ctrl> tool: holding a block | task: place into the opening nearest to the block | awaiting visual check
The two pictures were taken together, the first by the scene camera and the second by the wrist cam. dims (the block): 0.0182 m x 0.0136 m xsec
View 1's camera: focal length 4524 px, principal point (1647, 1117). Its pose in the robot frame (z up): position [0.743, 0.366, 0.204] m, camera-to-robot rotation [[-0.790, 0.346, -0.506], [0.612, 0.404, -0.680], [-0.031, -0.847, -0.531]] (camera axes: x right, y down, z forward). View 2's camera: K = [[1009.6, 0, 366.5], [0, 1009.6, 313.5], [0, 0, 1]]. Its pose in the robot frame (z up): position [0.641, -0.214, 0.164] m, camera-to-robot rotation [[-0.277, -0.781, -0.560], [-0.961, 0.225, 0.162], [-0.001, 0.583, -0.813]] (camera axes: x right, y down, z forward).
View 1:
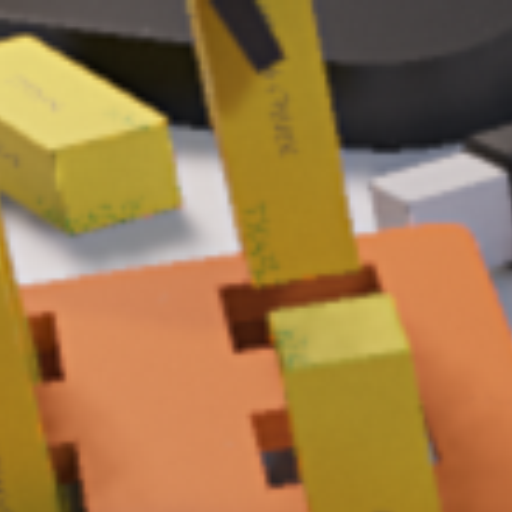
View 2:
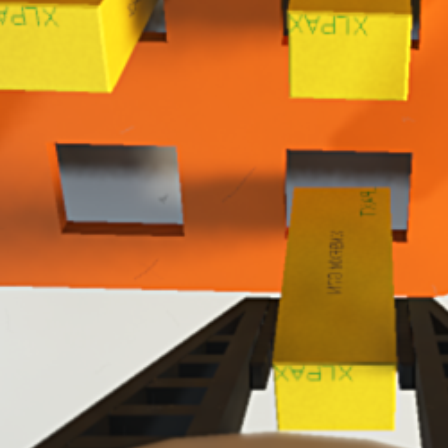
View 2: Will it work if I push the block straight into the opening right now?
Yes. It's lined up and straight, so push it straight in.
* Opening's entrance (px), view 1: (305, 307)
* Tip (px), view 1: (299, 256)
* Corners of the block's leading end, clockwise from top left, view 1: (240, 242), (339, 226), (358, 270), (257, 287)
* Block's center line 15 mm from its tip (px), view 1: (276, 144)
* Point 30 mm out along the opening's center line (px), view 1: (260, 83)
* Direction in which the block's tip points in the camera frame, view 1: [0.03, 0.85, 0.53]
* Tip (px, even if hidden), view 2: (342, 217)
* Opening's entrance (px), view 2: (347, 197)
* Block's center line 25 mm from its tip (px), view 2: (339, 290)
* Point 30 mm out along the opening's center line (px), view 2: (344, 281)
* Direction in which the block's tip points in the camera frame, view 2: [0.00, -0.58, 0.81]
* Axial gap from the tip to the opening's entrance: 7 mm
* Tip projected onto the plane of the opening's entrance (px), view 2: (343, 199)
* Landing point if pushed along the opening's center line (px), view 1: (309, 308)
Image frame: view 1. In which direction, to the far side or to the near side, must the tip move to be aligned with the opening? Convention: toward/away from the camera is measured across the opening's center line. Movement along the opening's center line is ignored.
Far side
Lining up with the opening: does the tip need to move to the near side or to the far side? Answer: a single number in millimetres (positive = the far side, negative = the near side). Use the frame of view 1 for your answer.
1
